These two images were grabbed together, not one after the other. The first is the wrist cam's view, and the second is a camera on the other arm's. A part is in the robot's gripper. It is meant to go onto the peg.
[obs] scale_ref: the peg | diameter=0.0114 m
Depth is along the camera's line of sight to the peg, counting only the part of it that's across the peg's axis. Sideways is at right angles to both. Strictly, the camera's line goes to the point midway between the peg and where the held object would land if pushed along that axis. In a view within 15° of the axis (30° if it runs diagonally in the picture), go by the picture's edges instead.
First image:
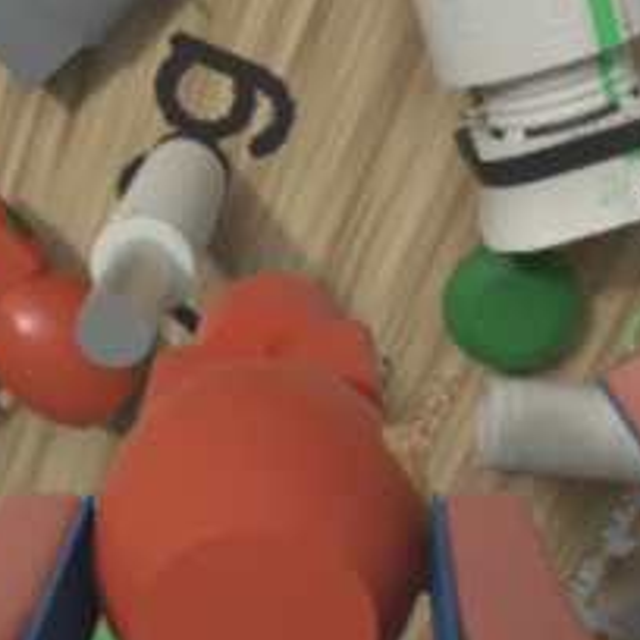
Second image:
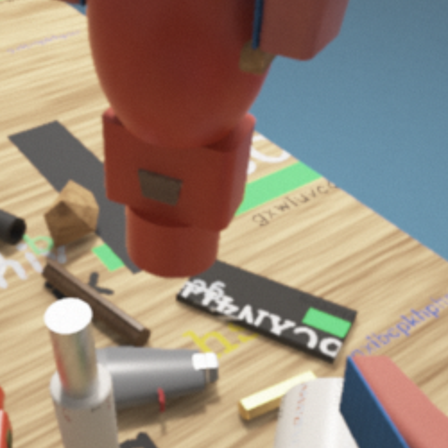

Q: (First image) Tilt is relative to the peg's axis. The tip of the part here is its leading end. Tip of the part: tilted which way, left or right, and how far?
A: 2° to the left
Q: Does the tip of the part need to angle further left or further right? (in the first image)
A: Further right
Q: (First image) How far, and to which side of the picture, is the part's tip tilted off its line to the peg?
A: 2° to the left
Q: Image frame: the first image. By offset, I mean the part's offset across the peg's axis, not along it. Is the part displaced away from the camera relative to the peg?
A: No
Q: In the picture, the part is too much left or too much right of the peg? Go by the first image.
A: Too much right
